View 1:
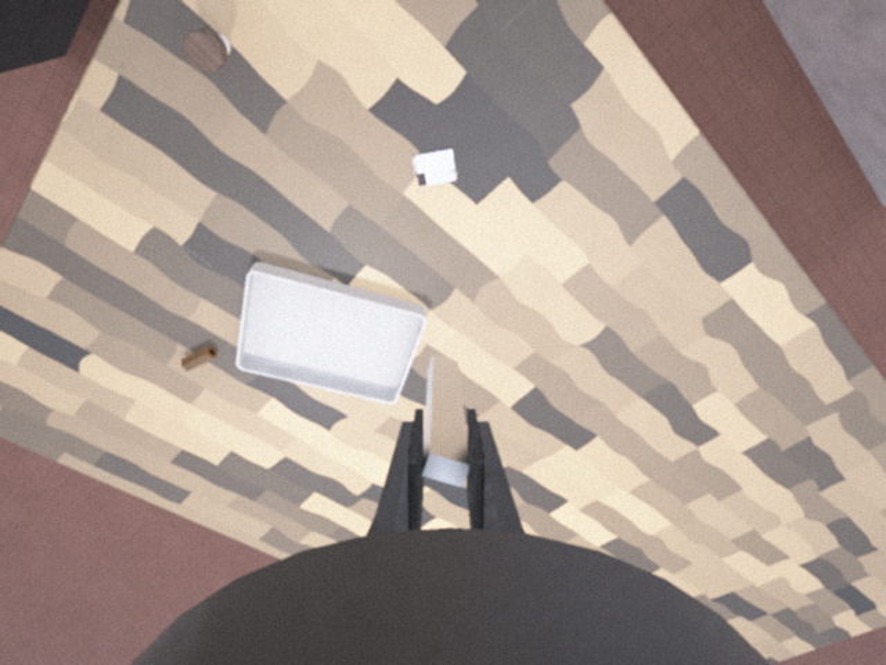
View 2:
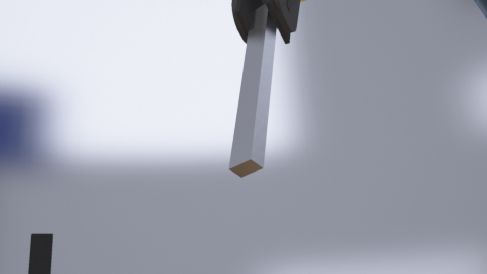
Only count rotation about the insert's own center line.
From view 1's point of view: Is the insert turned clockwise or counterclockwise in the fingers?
clockwise

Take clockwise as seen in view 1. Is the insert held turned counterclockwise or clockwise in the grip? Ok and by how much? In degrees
18° clockwise
